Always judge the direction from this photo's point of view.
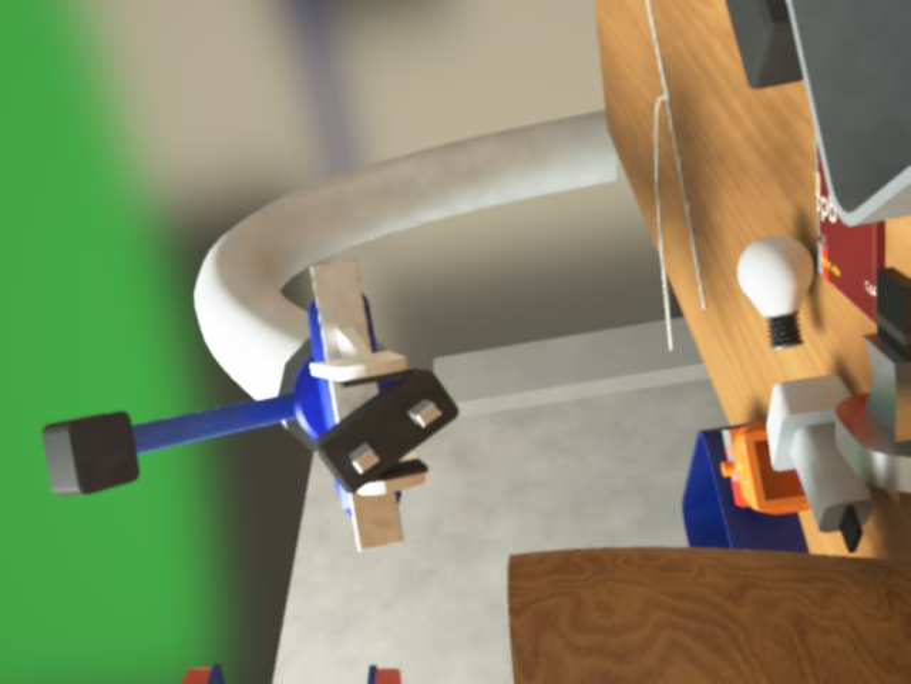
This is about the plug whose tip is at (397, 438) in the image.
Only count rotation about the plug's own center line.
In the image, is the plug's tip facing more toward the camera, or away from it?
Toward
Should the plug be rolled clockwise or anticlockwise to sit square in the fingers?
Clockwise
